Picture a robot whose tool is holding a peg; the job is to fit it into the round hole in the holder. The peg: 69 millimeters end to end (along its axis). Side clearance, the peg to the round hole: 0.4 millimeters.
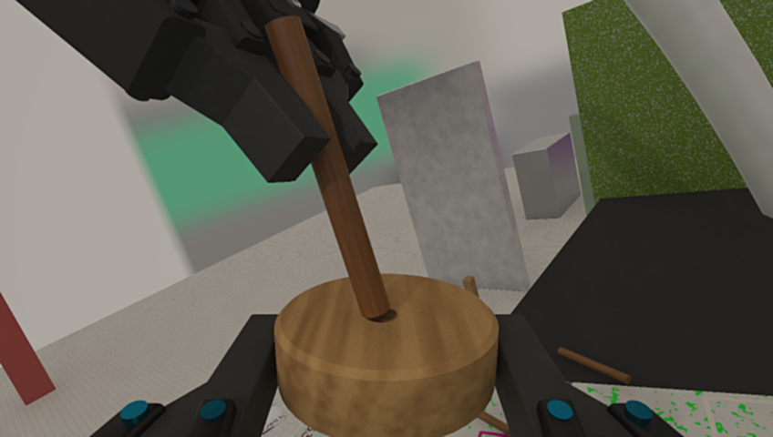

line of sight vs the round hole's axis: 64°
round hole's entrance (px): (381, 314)
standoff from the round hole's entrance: 1.2 mm
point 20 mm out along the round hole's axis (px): (381, 237)
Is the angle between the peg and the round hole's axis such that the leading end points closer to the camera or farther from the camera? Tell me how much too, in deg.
farther, 1°
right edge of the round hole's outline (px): (398, 314)
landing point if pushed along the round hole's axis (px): (375, 314)
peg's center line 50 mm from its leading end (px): (311, 111)
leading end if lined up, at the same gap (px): (381, 310)
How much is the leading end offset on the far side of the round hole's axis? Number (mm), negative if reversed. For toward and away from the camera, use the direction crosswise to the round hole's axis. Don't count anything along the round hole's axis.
0.5
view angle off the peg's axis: 64°
